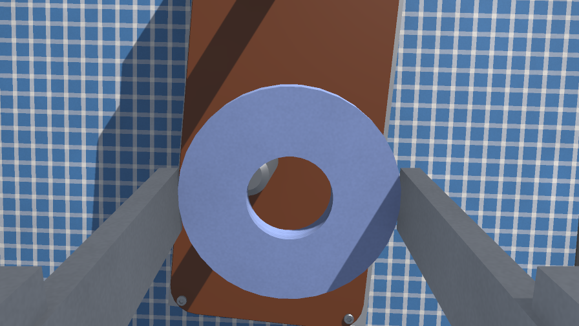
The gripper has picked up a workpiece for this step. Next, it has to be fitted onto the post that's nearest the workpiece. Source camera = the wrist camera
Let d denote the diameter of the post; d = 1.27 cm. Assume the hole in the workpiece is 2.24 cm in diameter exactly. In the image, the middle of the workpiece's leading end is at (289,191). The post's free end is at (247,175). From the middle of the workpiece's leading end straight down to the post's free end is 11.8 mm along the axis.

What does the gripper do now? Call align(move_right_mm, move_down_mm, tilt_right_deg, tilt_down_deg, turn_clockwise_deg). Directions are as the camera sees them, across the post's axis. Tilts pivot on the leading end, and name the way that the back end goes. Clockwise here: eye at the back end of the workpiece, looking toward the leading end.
align(-12.9, -2.9, -2, -9, 0)
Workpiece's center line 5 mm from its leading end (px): (289,197)
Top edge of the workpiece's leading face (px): (289,84)
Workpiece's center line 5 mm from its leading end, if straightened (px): (288,194)
